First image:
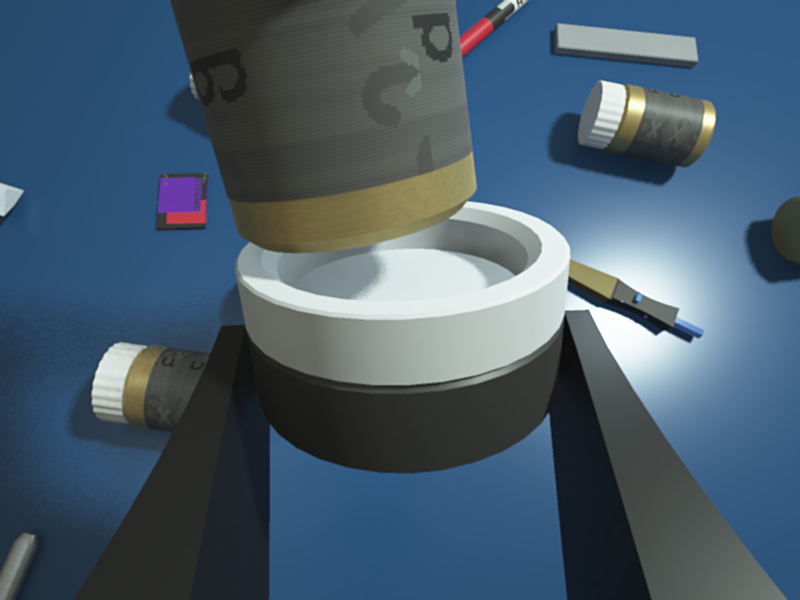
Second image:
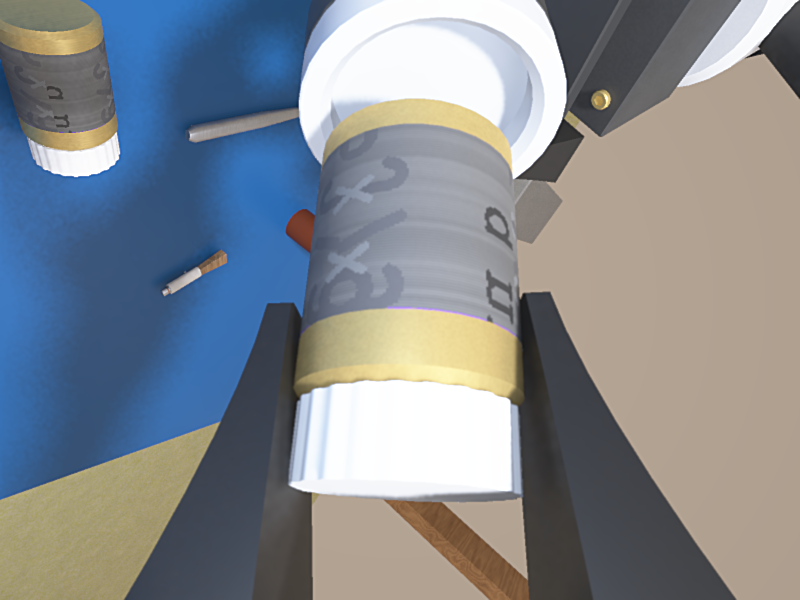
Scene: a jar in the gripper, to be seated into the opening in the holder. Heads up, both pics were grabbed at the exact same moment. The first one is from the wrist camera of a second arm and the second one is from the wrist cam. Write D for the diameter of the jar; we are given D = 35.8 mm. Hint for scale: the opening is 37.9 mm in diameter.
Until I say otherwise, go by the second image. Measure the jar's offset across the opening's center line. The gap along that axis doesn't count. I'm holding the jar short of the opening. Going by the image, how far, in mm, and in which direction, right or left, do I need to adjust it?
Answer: 3.2 mm, right

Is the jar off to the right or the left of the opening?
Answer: It's off to the left.

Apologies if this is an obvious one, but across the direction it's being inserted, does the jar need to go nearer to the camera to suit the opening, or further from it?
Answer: nearer

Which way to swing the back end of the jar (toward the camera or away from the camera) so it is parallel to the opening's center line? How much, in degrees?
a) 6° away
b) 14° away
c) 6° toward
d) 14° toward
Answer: c

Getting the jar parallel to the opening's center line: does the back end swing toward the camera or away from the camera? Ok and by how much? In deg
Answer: Toward, 6°

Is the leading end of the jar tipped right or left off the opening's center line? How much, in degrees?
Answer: Right, 5°

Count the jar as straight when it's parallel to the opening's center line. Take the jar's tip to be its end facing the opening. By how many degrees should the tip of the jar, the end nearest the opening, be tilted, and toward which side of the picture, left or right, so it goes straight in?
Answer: 5° to the left
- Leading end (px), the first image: (359, 216)
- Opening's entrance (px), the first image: (400, 241)
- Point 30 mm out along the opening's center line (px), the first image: (390, 20)
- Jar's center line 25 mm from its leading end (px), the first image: (323, 37)
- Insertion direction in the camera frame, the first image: [0.05, 0.90, 0.42]
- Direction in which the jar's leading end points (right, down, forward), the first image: [0.17, 0.91, 0.37]
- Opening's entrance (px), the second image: (431, 122)
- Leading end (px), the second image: (417, 159)
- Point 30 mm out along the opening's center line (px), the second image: (442, 253)
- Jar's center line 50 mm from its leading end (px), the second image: (407, 419)
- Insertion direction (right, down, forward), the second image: [-0.02, -0.86, 0.51]
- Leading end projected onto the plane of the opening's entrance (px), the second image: (416, 145)
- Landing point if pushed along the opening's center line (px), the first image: (361, 240)

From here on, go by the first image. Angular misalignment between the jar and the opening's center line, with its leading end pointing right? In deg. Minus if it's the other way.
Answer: 7

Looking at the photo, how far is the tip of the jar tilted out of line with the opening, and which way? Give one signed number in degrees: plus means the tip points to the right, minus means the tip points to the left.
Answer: 7°

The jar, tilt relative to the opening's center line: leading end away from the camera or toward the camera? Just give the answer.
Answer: Toward

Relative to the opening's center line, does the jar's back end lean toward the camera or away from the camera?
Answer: Away
